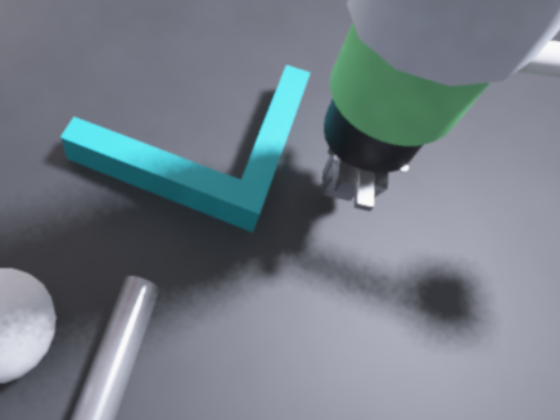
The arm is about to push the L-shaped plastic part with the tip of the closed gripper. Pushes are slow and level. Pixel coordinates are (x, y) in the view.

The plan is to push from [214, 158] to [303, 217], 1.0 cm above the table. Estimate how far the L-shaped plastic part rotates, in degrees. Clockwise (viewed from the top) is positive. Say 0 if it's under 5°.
0

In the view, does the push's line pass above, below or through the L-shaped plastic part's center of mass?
Through it

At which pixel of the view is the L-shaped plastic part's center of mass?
[211, 155]
